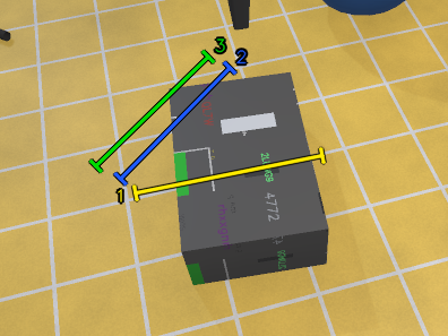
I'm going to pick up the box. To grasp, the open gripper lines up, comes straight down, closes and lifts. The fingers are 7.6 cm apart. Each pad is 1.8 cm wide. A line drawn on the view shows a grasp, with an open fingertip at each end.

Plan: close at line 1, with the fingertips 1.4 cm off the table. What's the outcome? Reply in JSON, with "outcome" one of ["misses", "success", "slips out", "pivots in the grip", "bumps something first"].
{"outcome": "success"}
